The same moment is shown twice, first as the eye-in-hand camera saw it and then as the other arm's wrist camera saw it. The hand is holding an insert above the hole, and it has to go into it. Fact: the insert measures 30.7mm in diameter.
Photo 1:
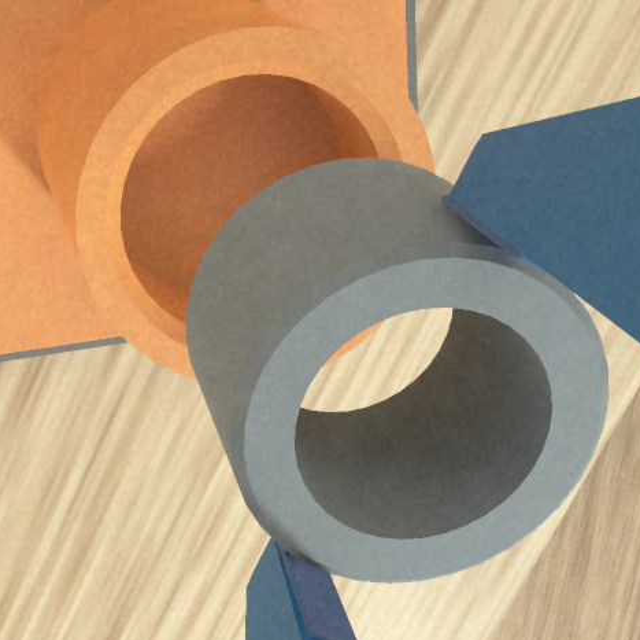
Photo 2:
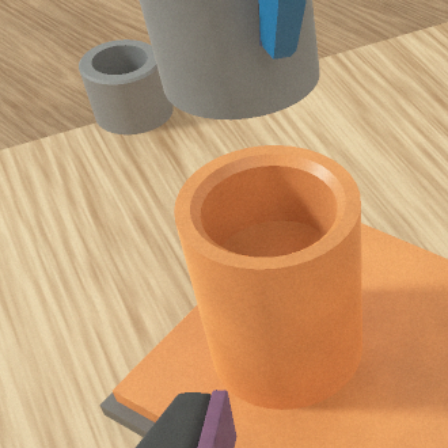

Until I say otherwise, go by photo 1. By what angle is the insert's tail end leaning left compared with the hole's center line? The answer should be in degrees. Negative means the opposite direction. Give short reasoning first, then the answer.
Leading end at [345, 314]
20 mm back along its center line: [411, 410]
If it were straight, that would be at [417, 392]
The difference has a component of 4.6 px left
At about 11.98 px/mm, that's 4.6 / 11.98 = 0.4 mm
Its tail end leans asin(0.4 / 20) = 1° that way, so its leading end points right
Final answer: 1

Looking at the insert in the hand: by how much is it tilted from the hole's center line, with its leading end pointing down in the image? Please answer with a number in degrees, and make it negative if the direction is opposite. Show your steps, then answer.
Leading end at [345, 314]
20 mm back along its center line: [411, 410]
If it were straight, that would be at [417, 392]
The difference has a component of 17.8 px down in the image
At about 11.47 px/mm, that's 17.8 / 11.47 = 1.6 mm
Its tail end leans asin(1.6 / 20) = 5° that way, so its leading end points up in the image
Final answer: -5

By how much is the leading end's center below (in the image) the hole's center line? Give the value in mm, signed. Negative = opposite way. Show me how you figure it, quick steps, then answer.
Leading end at [345, 314], hole at [257, 214]
Gap along the axis ≈ 32.2 mm
Pushed straight in, it lands at [264, 227]
Its miss has a component of 13.2 px down in the image
Scale that way ≈ 8.37 px/mm
Offset = 13.2 / 8.37 = 1.6 mm
Final answer: 1.6

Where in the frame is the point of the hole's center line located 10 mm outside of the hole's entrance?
[278, 237]

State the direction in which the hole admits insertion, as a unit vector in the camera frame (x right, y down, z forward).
[-0.08, -0.36, 0.93]

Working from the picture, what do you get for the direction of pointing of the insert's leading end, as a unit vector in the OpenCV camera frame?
[-0.06, -0.43, 0.90]

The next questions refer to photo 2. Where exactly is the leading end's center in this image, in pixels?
[242, 77]

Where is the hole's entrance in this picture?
[268, 202]

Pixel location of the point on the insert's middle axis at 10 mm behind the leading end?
[233, 28]

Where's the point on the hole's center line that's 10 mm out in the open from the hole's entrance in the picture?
[263, 167]

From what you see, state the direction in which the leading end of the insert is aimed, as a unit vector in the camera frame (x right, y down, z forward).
[0.02, 0.68, 0.73]

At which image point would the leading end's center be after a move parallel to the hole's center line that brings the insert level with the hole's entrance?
[260, 201]

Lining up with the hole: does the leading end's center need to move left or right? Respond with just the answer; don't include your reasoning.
right

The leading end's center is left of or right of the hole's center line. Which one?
left
